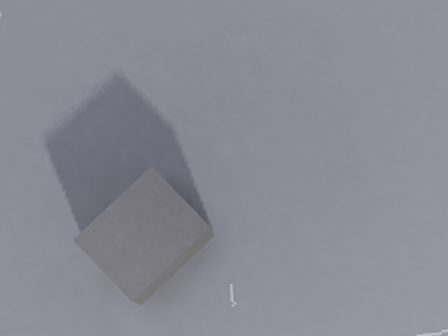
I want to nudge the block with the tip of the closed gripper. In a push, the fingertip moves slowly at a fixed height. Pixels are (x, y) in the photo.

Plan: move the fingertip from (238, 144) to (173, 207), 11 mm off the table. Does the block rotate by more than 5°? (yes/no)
no
